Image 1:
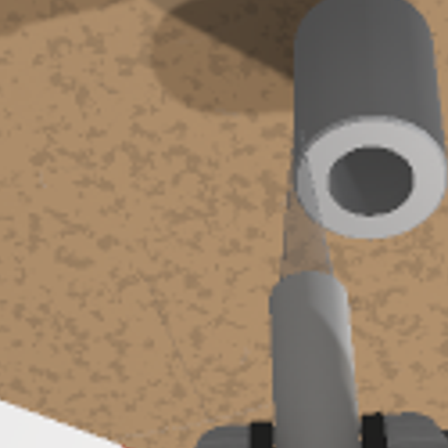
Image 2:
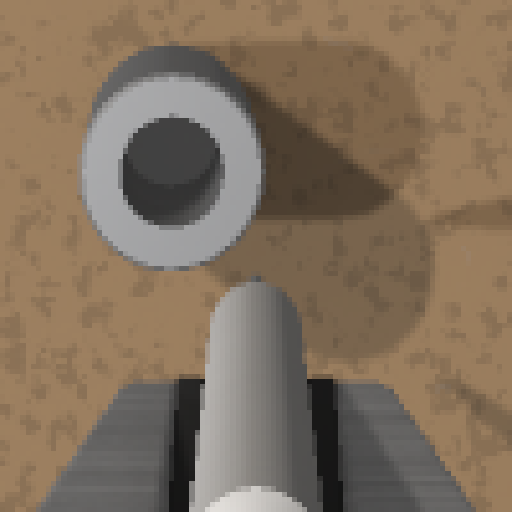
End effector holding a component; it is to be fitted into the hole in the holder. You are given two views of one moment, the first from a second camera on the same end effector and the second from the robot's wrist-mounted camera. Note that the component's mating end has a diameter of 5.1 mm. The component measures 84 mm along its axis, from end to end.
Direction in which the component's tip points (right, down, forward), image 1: [-0.08, -0.69, 0.72]
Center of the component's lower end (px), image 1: (297, 134)
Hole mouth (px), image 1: (371, 181)

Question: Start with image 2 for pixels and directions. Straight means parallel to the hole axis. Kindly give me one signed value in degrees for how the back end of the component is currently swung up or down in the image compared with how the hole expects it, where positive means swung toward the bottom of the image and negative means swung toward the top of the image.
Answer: -2.2°

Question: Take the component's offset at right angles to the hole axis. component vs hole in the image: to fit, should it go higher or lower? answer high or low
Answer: high
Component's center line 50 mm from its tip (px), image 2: (255, 413)
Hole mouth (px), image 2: (172, 171)
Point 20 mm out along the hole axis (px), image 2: (172, 212)
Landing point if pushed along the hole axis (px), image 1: (297, 119)
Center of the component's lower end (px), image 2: (255, 280)
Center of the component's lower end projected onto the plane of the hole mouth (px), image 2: (254, 274)
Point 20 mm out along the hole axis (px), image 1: (378, 314)
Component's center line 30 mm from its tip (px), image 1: (312, 357)
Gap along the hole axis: 2.5 mm

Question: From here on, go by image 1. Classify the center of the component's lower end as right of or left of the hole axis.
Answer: Left

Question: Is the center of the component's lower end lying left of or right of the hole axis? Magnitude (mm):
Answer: Left, 7.3 mm

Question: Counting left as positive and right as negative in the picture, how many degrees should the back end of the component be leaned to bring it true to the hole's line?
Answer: 2.4°

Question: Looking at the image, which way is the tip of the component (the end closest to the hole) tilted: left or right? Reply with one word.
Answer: left
